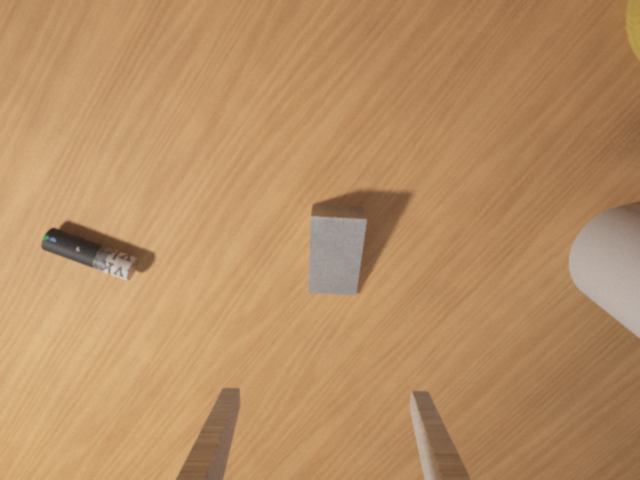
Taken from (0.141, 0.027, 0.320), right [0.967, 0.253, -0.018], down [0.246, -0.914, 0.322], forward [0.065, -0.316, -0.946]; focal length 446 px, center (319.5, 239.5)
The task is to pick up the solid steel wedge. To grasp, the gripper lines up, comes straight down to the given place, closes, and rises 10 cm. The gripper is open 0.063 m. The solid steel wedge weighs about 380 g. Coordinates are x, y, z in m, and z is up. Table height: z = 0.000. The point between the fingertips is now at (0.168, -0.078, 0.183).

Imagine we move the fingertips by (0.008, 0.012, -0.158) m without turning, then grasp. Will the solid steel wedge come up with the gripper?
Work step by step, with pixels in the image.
Open fingertips: (297, 236) and (388, 237)
Their height above the table: 0.025 m
Way in: clear.
The fingers overlap it by 0.004 m from their tips.
Width at the pads: 0.037 m
Once gripped, the pads press on it about 5° from head-on.
Weight: about 380 g
Center of mass: (335, 243), 0.010 m horizontally from the middle of where it's gripped
The pads can hold that.
Answer: Yes.

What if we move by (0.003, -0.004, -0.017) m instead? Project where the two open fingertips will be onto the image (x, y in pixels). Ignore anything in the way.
(251, 379) and (406, 381)

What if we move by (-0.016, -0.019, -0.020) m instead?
(203, 391) and (352, 394)

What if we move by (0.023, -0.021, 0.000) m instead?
(286, 451) and (449, 455)

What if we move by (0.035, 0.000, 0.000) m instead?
(330, 416) and (498, 419)

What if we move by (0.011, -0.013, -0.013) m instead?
(266, 407) and (420, 410)

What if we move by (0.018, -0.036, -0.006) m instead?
(269, 467) and (422, 470)

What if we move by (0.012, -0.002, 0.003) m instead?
(269, 412) and (441, 415)
